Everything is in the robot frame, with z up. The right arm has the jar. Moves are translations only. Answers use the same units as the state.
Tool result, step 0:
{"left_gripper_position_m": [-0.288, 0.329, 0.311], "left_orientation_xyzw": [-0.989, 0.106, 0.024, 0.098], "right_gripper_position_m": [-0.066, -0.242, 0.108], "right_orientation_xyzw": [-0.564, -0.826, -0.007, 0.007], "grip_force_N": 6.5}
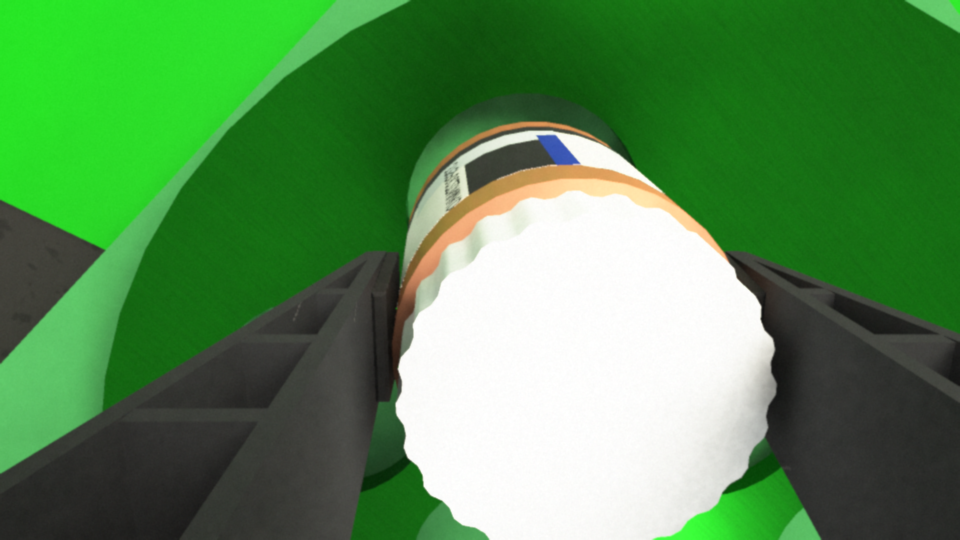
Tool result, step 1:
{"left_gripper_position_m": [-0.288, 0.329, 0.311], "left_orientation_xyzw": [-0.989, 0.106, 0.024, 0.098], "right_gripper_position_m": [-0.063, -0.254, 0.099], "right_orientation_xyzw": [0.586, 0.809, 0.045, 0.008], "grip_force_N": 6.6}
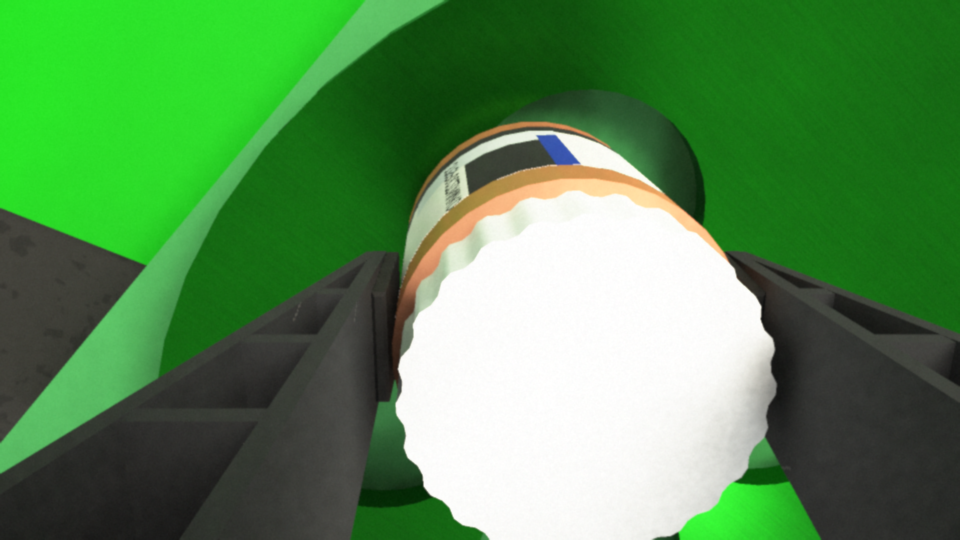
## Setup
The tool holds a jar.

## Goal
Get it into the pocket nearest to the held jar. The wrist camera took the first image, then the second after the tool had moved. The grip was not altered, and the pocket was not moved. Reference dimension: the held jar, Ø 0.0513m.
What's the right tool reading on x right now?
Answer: -0.063
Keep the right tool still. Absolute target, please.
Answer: [-0.063, -0.254, 0.099]
